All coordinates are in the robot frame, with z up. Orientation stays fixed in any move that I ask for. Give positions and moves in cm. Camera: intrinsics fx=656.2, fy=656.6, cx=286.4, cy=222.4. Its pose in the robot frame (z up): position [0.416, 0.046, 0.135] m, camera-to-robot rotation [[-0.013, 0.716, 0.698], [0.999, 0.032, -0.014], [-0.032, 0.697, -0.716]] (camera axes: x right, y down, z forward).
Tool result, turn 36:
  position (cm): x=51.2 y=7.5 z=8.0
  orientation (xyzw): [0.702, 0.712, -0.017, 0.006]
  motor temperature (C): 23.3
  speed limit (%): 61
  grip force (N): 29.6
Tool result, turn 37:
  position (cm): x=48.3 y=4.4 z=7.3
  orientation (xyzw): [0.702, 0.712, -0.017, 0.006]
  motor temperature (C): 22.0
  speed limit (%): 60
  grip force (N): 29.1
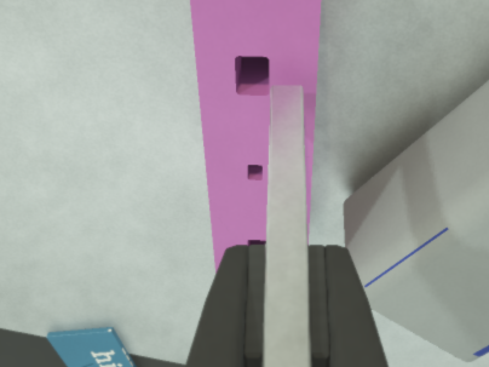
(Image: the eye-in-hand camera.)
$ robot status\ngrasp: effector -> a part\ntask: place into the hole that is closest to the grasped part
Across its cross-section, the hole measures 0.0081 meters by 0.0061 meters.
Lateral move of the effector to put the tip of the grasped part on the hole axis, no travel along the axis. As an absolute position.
x=48.0 y=3.8 z=7.3

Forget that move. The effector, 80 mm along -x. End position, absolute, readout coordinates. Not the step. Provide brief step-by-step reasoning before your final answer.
Now at x=48.3 y=4.4 z=7.3
Move by x=-8.0 y=0.0 z=0.0
x: 48.3 - 8.0 = 40.3
y: 4.4 + 0.0 = 4.4
z: 7.3 + 0.0 = 7.3
=> x=40.3 y=4.4 z=7.3

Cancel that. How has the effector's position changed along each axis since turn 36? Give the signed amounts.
x=-2.9 y=-3.1 z=-0.7
